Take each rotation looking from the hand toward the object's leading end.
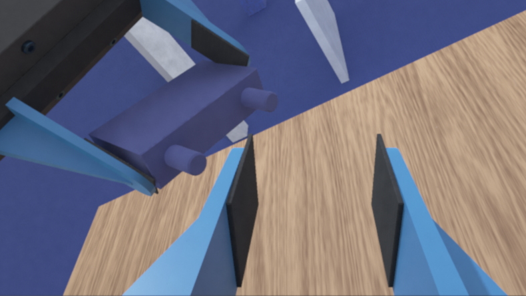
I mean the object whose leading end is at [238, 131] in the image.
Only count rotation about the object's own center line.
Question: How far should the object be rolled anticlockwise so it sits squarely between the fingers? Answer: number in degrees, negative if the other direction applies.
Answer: -14.7
